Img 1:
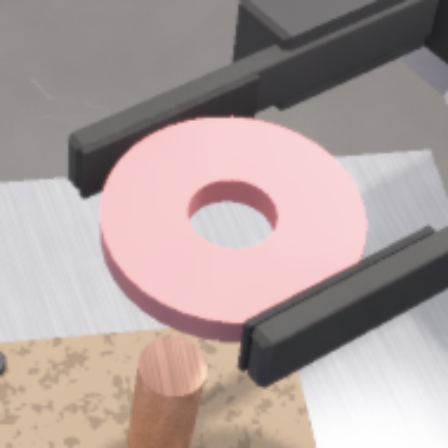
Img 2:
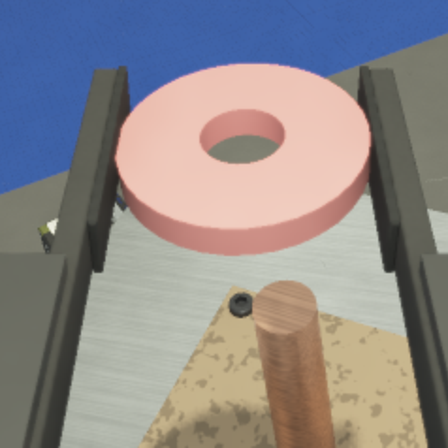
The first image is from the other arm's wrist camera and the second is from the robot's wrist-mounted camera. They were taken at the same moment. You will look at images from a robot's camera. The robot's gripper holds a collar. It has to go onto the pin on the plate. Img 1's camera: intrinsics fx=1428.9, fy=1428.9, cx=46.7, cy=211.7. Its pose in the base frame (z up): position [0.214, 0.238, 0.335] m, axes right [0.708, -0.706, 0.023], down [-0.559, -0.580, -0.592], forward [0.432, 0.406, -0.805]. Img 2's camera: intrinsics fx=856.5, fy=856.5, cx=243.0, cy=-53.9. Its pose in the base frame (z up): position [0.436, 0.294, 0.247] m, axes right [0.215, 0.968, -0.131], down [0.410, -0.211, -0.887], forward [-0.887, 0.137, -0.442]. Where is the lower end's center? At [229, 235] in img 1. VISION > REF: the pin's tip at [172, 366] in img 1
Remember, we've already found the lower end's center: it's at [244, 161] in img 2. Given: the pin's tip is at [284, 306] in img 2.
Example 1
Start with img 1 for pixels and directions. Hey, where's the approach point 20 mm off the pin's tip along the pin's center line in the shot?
[183, 305]

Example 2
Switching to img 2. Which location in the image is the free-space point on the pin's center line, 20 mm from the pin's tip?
[271, 226]

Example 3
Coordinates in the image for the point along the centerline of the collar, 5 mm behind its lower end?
[242, 137]

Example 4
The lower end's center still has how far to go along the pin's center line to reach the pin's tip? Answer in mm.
39.1 mm

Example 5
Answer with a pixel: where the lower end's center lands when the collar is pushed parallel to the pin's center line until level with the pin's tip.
[272, 328]

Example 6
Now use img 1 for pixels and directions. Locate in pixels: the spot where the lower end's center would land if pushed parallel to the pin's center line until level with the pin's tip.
[201, 363]

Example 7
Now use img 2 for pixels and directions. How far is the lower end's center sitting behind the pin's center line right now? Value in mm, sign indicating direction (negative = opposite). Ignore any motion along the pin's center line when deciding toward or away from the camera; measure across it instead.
-4.5

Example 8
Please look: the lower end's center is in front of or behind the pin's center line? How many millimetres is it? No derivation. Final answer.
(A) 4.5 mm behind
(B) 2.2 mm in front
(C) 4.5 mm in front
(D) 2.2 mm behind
C

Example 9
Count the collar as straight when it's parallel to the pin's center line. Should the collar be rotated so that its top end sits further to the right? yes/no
no

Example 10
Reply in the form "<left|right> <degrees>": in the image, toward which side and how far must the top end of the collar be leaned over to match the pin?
left 4

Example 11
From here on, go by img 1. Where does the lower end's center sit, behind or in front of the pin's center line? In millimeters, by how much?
1.7 mm behind

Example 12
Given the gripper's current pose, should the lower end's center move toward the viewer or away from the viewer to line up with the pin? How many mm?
1.7 mm toward
